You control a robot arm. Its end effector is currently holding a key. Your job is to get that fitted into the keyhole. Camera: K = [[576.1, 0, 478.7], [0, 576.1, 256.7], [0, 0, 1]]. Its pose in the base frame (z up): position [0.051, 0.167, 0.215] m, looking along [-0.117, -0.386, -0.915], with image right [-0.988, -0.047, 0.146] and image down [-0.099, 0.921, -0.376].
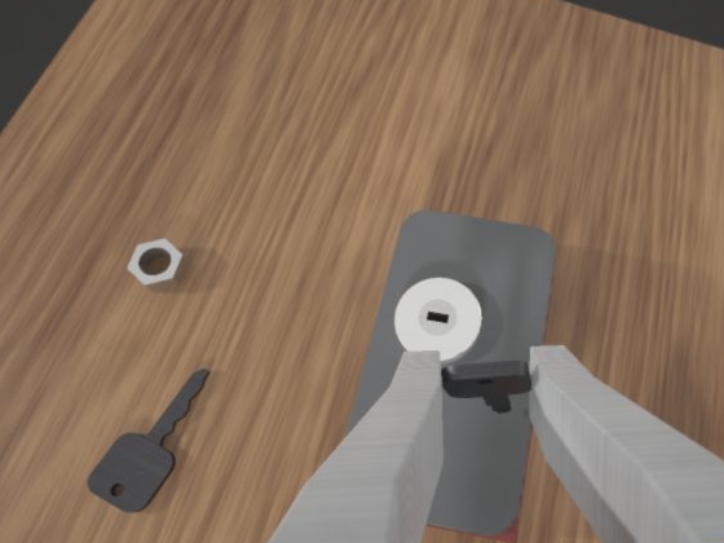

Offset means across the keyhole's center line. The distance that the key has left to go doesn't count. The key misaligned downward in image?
Yes
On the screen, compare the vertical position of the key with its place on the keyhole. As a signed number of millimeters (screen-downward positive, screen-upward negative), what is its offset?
+29 mm
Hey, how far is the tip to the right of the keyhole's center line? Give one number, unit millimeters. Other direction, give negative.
20
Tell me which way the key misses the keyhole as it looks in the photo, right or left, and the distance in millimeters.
Right, 20 millimeters
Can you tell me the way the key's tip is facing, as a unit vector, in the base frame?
[-0.27, 0.03, -0.96]
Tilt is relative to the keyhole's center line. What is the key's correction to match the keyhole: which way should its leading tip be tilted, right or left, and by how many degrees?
Left, 7 degrees
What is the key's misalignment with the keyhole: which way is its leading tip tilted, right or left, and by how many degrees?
Right, 7 degrees
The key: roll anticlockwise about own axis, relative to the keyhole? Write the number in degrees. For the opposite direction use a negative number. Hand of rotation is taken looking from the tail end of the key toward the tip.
14
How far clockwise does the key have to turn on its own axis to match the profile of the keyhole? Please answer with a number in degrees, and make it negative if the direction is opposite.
14
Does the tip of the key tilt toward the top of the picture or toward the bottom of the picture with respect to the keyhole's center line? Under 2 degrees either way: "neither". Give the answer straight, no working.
neither
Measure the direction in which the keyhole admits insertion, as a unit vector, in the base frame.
[-0.15, 0.02, -0.99]
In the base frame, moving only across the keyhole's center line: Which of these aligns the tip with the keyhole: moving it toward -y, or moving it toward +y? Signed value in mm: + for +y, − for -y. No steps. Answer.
-28
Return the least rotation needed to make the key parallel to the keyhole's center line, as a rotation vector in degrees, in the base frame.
[-1, -7, 0]
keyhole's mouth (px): (437, 317)
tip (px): (501, 409)
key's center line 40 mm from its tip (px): (486, 378)
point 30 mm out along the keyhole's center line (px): (429, 283)
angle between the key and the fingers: 38 degrees
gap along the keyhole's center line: 0 mm
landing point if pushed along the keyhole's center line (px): (501, 409)
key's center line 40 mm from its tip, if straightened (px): (506, 381)
